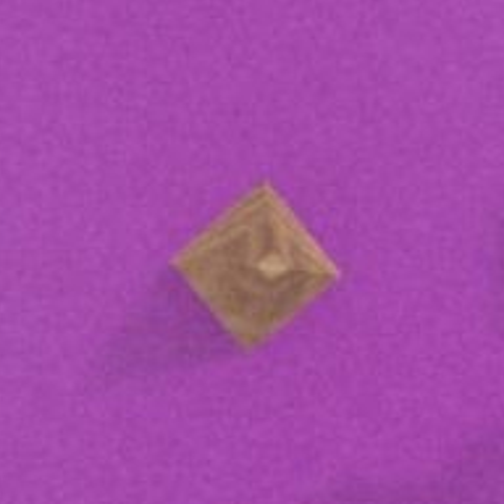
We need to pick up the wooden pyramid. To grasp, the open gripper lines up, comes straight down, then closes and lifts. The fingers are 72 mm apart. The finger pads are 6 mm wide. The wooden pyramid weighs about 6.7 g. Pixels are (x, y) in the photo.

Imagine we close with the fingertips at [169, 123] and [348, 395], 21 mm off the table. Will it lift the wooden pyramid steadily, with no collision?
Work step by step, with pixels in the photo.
Way in: clear.
The fingers overlap it by 11 mm from their tips.
Width at the pads: 12 mm
Once gripped, the pads press on it about 20° from head-on.
Weight: about 6.7 g
Center of mass: [260, 267], 0 mm horizontally from the middle of where it's gripped
The pads can hold that.
Answer: Yes
